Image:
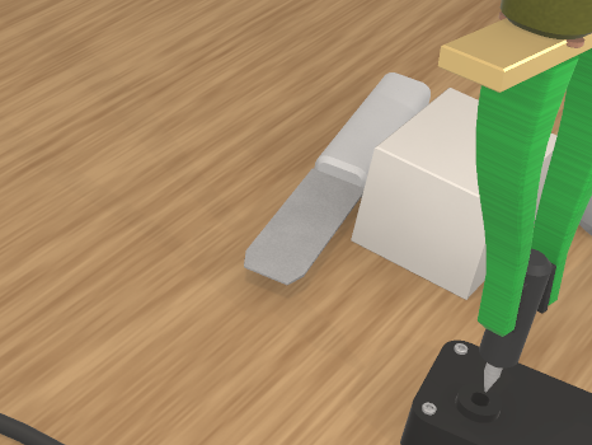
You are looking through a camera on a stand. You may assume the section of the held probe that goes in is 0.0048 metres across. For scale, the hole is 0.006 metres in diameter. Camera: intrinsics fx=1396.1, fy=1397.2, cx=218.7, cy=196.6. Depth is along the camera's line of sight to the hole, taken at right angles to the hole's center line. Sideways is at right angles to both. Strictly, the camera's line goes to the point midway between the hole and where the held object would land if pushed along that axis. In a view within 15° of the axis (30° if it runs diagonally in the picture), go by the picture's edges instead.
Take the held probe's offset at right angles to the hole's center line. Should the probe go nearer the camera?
No

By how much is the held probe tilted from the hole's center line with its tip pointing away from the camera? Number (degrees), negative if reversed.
0
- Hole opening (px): (480, 399)
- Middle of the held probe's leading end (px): (485, 391)
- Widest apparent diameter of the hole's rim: 20 px
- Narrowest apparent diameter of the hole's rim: 13 px
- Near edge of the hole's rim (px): (477, 405)
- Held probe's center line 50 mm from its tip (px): (532, 259)
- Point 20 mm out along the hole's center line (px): (497, 350)
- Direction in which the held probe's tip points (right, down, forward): [-0.15, 0.81, 0.57]
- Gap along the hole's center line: 8 mm
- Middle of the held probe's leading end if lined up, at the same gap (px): (486, 380)
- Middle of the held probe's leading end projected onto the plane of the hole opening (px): (478, 410)
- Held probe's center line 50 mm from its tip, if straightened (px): (532, 259)
